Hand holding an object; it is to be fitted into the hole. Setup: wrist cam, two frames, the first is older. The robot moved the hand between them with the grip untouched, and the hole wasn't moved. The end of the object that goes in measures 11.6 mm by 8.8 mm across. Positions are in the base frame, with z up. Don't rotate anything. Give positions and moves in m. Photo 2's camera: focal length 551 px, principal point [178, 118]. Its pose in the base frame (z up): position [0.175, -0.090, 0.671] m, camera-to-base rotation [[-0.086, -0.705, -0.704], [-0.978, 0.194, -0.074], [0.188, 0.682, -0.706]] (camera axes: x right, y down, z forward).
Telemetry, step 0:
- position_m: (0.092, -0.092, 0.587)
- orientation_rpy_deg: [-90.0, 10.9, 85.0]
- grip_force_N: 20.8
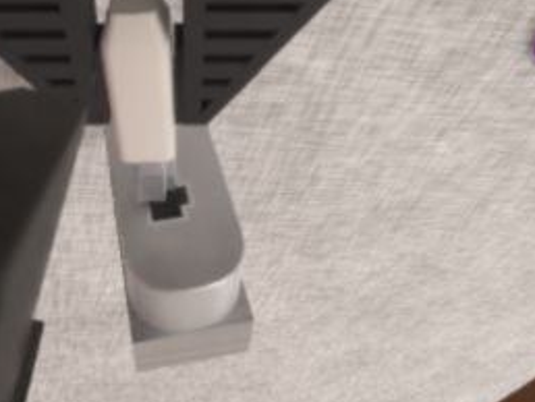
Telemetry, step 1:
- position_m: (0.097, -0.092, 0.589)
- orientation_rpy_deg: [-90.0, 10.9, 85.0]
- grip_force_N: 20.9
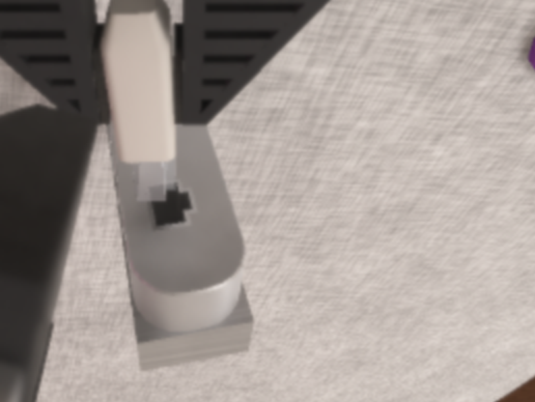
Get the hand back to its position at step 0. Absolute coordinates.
(0.092, -0.092, 0.587)
